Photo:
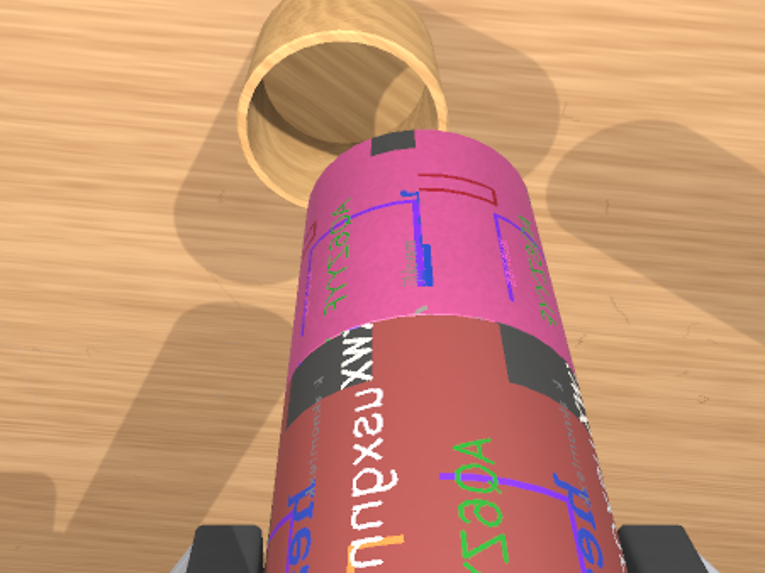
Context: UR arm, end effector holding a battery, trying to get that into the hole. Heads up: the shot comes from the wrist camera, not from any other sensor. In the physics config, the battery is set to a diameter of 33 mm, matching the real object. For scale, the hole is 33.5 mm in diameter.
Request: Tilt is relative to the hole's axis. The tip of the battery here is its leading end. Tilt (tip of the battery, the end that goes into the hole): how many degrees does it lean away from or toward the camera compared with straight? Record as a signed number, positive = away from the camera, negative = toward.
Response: -5°
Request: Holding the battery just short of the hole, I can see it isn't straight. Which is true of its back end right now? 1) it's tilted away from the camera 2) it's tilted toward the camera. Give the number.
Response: 1
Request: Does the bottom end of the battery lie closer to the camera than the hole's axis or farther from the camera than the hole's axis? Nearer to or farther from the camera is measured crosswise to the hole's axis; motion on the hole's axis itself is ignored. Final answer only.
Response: farther
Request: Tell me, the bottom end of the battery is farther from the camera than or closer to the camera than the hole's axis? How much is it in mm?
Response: 3 mm farther
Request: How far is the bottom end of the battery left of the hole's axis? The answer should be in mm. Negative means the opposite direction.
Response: -12
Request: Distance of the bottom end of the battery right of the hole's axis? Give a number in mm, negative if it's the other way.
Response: 12
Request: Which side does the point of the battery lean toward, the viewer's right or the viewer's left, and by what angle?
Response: The viewer's right, 2°
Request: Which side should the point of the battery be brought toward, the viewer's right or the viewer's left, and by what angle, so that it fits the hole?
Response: The viewer's left, 2°
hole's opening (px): (341, 130)
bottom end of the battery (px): (417, 218)
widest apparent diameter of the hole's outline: 192 px
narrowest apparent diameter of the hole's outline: 166 px
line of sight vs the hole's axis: 30 deg
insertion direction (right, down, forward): [0.03, -0.53, 0.85]
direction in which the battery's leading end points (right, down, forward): [0.05, -0.60, 0.80]
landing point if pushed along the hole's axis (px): (408, 142)
